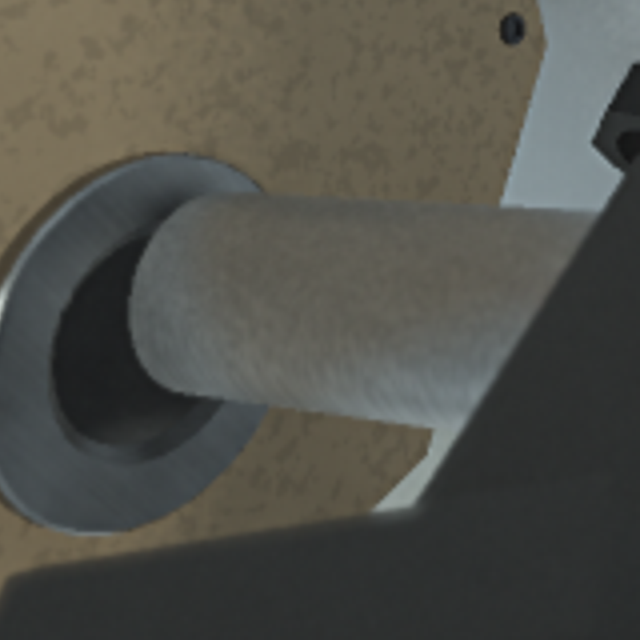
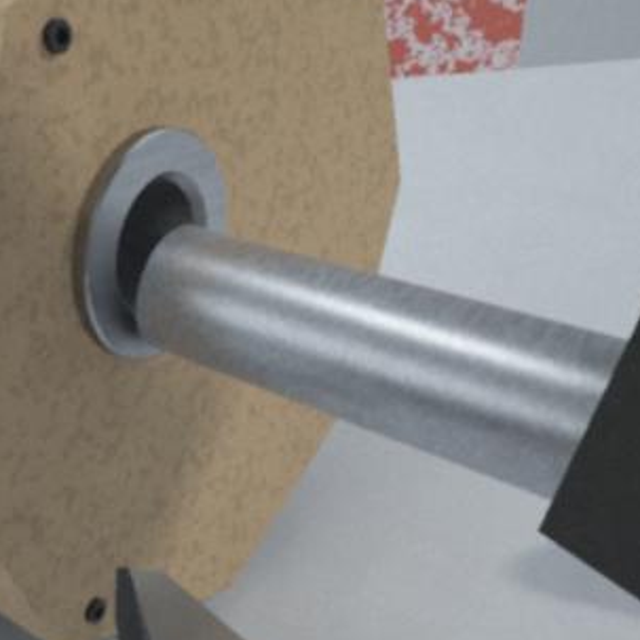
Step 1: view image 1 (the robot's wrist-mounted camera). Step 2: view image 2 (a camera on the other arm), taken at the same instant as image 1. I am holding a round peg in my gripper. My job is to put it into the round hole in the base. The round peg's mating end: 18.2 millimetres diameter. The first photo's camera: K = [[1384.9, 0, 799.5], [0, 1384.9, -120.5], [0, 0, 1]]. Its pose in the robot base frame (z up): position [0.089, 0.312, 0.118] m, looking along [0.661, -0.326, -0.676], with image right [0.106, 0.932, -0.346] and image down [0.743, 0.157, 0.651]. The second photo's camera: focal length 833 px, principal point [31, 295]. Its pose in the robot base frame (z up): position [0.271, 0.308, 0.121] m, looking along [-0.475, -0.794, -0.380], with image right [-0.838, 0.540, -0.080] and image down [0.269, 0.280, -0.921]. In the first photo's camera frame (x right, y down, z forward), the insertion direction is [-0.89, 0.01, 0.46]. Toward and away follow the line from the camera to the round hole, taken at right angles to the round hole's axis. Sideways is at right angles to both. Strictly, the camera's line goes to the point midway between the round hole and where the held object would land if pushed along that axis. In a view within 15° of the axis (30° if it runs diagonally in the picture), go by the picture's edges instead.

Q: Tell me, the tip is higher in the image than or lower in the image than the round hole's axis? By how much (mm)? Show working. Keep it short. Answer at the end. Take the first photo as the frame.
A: Tip at [213, 290], round hole at [158, 339]
Gap along the axis ≈ 1.9 mm
Pushed straight in, it lands at [199, 287]
Its miss has a component of 58.9 px up in the image
Scale that way ≈ 11.71 px/mm
Offset = 58.9 / 11.71 = 5.0 mm
So: Higher, 5.0 mm
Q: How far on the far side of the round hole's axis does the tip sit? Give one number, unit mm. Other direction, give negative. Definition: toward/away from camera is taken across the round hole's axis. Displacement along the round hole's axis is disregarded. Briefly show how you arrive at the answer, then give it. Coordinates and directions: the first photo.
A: The first photo: tip at [213, 290], round hole at [158, 339]
The second photo: tip at [175, 287], round hole at [164, 247]
Let g be the gap along the axis, d the offset away from the first photo's camera, and s the offset downward in the first photo
s ≈ -5.0 mm
In the first photo it looks 3.1 mm out along the axis: 0.65 g + 0.76 d + 0.02 s = 3.1
In the second photo it looks 2.8 mm out along the axis: 0.83 g - 0.37 d - 0.42 s = 2.8
Solving: g = 2.0 mm, d = 2.5 mm
So: 2.5
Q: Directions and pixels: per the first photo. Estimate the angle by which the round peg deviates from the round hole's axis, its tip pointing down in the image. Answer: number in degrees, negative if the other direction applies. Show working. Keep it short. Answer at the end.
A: Tip at [213, 290]
30 mm back along its center line: [472, 315]
If it were straight, that would be at [461, 336]
The difference has a component of 23.2 px up in the image
At about 12.71 px/mm, that's 23.2 / 12.71 = 1.8 mm
Its back end leans asin(1.8 / 30) = 3° that way, so its tip points down in the image
So: 3
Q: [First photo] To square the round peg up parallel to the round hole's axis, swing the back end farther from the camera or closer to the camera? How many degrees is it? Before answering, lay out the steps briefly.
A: Tip at [213, 290]
30 mm back along its center line: [472, 315]
If it were straight, that would be at [461, 336]
The difference has a component of 6.0 px farther from the camera
At about 7.6 px/mm, that's 6.0 / 7.6 = 0.8 mm
Its back end leans asin(0.8 / 30) = 2° that way, so its tip points closer to the camera
So: Closer, 2 degrees
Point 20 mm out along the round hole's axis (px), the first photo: [317, 373]
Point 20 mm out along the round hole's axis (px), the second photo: [294, 275]
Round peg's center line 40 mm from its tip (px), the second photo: [472, 383]
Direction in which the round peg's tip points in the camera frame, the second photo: [-0.72, -0.27, 0.64]
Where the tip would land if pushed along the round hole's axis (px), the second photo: [164, 284]
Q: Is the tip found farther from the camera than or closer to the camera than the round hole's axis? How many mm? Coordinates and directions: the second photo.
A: Farther, 2.3 mm
